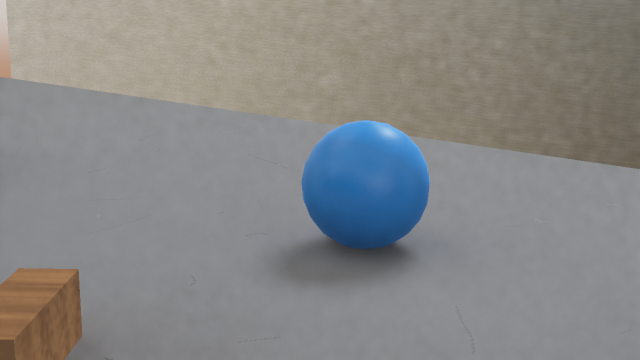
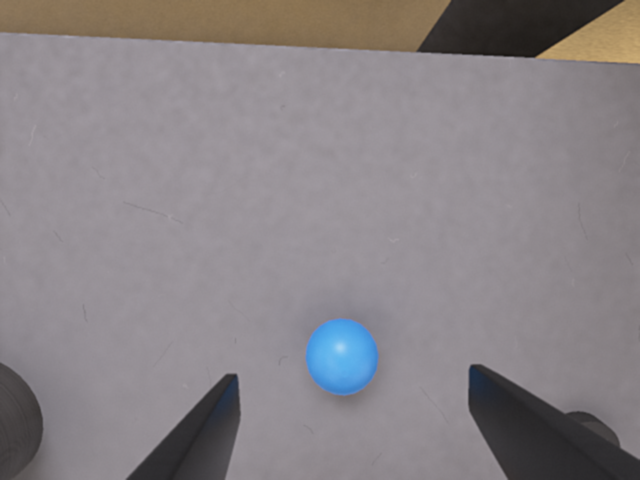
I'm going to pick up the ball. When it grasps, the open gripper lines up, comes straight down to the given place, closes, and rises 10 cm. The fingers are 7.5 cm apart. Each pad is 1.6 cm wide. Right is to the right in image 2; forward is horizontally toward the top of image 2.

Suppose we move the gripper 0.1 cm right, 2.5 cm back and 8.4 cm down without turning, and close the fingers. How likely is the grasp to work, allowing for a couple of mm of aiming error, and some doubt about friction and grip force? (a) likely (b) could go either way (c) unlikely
a

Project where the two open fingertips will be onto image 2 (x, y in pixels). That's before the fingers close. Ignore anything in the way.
(273, 354) and (403, 349)
